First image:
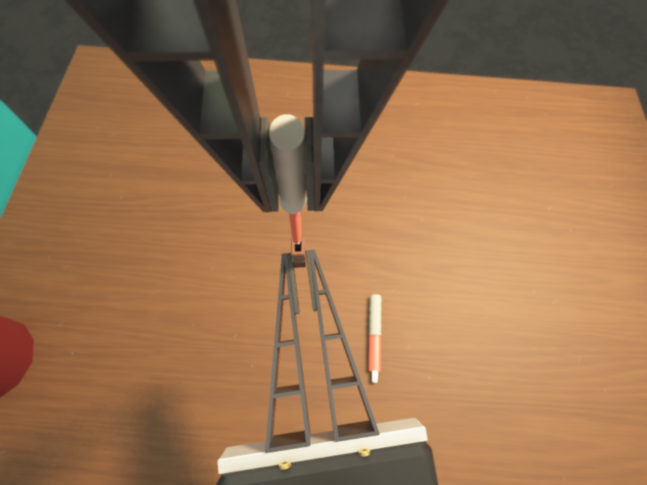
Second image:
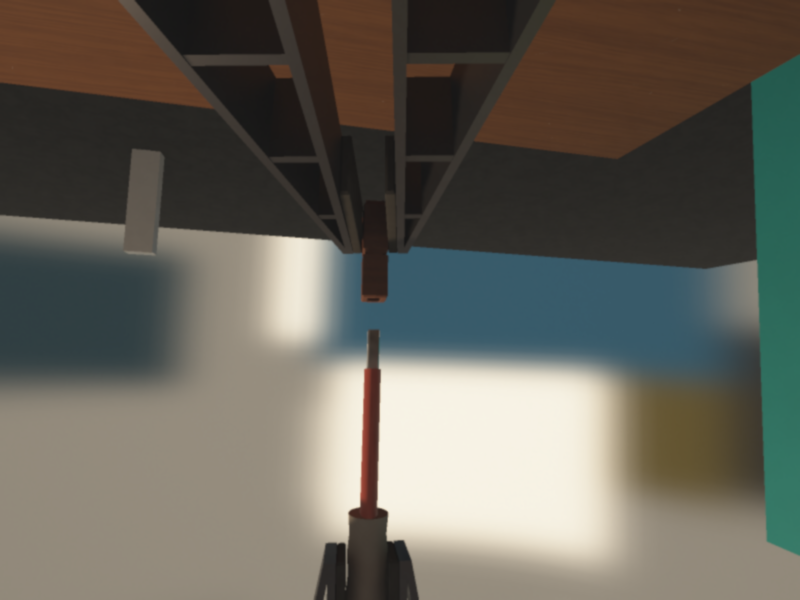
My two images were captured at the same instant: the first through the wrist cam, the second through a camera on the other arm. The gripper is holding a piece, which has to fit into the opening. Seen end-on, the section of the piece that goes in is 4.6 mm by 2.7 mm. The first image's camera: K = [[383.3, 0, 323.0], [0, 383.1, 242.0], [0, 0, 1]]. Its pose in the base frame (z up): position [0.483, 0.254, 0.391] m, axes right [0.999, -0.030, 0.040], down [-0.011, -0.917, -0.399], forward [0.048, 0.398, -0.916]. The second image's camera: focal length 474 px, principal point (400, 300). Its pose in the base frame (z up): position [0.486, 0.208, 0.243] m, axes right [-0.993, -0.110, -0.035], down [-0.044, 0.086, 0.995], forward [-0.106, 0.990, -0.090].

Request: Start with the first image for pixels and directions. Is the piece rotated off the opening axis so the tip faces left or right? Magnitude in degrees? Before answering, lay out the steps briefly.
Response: Tip at (296, 239)
50 mm back along its center line: (291, 186)
If it were straight, that would be at (290, 186)
The difference has a component of 1.8 px right
At about 3.27 px/mm, that's 1.8 / 3.27 = 0.6 mm
Its tail end leans asin(0.6 / 50) = 1° that way, so its tip points left
Answer: Left, 1°
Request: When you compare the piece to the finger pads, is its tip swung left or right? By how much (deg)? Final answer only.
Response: Left, 1°
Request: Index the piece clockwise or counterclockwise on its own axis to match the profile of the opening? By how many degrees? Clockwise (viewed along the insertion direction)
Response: 0°
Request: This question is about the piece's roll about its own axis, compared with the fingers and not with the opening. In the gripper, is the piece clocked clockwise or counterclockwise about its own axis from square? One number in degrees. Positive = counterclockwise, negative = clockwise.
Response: 0
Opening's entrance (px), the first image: (297, 246)
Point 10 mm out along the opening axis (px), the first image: (296, 239)
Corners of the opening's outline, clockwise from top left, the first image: (294, 241), (301, 241), (301, 251), (294, 251)
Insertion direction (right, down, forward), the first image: [-0.02, 0.32, 0.95]
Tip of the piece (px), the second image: (373, 330)
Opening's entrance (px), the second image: (373, 299)
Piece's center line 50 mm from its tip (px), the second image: (367, 557)
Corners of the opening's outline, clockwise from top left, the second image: (368, 297), (381, 298), (379, 301), (367, 301)
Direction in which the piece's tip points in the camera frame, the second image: [0.02, -0.98, 0.18]
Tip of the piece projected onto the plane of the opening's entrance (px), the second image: (374, 300)
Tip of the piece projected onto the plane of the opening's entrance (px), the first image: (297, 244)
